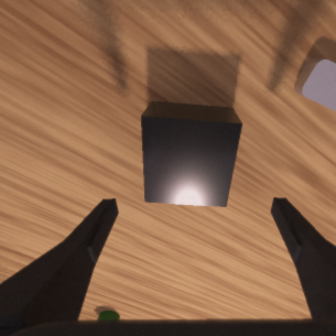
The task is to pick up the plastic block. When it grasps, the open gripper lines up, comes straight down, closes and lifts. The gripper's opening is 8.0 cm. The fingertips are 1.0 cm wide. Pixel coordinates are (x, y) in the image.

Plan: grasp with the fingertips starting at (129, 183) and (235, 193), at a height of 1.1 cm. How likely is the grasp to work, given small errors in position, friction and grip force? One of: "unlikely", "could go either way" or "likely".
could go either way
